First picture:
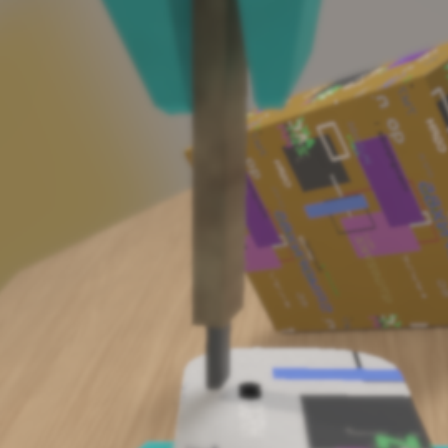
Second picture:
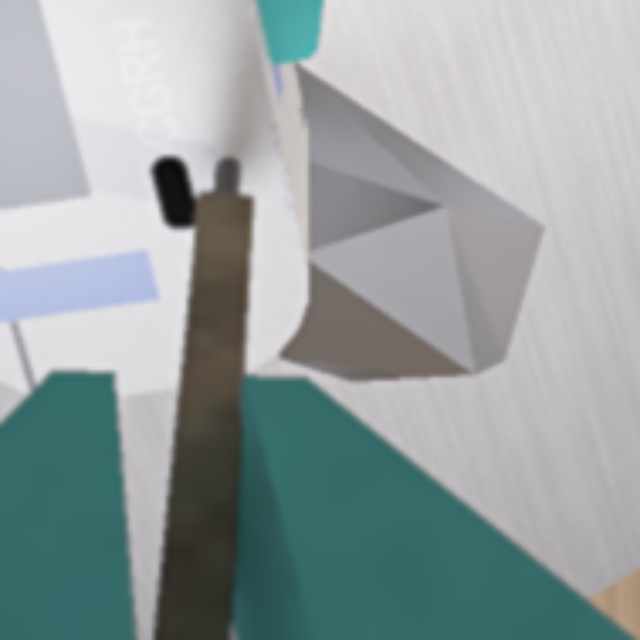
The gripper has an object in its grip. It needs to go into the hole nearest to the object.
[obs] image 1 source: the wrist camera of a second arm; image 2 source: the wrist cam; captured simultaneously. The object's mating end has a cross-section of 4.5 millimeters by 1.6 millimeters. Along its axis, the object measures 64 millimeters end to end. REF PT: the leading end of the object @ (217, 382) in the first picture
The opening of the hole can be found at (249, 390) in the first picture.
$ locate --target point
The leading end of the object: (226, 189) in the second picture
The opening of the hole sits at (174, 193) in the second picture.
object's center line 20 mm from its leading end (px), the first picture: (219, 172)
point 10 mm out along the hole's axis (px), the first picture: (252, 289)
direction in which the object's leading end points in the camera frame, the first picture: [-0.01, 0.94, 0.35]
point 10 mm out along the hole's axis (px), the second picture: (164, 289)
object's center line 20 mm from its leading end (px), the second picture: (210, 387)
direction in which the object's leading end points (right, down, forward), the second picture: [0.10, -0.49, 0.87]
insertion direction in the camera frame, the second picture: [0.09, -0.52, 0.85]
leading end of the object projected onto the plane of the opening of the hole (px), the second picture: (226, 181)
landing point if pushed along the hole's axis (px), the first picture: (217, 391)
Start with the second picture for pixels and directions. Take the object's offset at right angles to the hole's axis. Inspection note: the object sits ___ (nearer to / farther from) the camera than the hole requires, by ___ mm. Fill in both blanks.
Nearer to, 1 mm
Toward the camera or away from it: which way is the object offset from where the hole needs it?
Toward
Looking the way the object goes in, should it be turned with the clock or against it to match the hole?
Against it
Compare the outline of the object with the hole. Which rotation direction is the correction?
Counterclockwise
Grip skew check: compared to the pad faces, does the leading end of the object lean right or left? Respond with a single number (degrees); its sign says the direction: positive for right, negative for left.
5
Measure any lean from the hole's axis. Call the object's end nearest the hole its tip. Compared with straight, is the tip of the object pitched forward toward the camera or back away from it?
The tip is pitched back away from the camera.
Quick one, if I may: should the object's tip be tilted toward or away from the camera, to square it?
Toward
